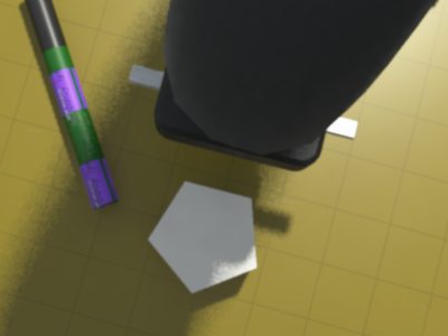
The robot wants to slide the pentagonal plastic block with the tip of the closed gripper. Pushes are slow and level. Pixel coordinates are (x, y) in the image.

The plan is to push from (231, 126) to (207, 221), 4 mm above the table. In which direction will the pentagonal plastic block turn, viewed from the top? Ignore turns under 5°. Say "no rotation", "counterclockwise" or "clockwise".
no rotation
